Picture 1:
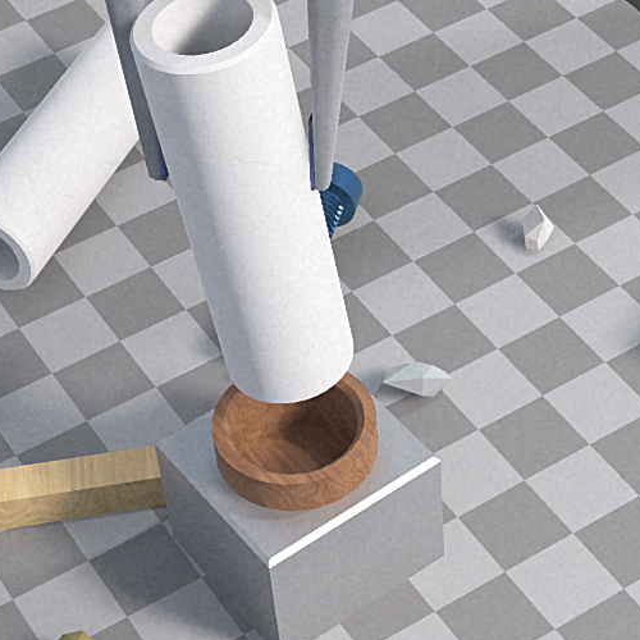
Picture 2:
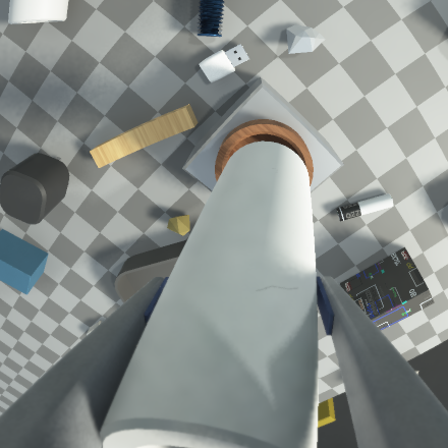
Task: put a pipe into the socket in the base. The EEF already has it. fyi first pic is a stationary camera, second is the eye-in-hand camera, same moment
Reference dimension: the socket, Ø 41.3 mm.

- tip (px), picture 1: (290, 355)
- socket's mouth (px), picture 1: (294, 420)

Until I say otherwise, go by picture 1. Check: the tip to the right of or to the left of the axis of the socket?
right

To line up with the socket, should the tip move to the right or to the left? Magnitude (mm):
left, 1.3 mm
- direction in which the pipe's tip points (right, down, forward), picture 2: [0.18, -0.65, 0.74]
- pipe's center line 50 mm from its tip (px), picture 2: (254, 237)

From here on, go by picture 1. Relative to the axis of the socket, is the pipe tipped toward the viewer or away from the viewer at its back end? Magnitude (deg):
away, 1 degree
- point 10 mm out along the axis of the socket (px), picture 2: (264, 178)

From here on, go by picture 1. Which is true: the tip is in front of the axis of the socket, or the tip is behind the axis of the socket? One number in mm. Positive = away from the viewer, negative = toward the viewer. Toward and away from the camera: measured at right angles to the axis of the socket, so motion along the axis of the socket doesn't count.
+4.0

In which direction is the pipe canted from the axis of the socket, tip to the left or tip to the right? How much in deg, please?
right, 6 degrees

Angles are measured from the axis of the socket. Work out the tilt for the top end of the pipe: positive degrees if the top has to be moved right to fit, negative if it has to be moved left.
+6°
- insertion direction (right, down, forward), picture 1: [0.03, 0.69, 0.73]
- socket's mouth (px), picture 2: (264, 171)
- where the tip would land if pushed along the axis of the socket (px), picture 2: (264, 164)
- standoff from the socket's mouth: 26.2 mm
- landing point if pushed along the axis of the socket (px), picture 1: (296, 410)
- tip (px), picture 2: (265, 182)

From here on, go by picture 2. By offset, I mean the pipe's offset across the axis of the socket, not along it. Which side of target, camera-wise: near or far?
Near.

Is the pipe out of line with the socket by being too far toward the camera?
Yes
